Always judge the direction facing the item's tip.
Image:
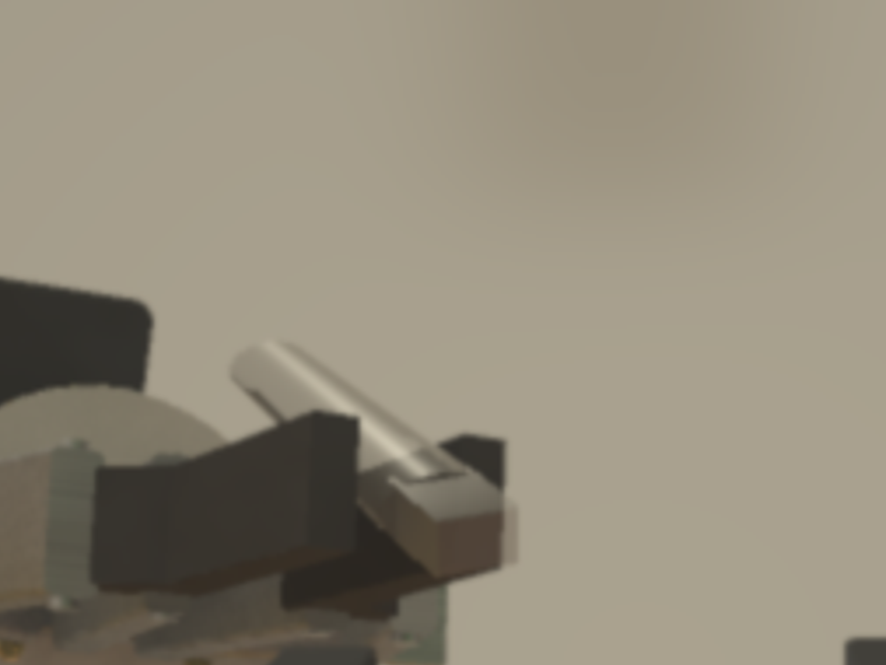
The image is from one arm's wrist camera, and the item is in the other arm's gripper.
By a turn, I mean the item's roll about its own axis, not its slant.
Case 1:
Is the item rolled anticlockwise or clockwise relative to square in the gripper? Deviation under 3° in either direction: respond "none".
Anticlockwise
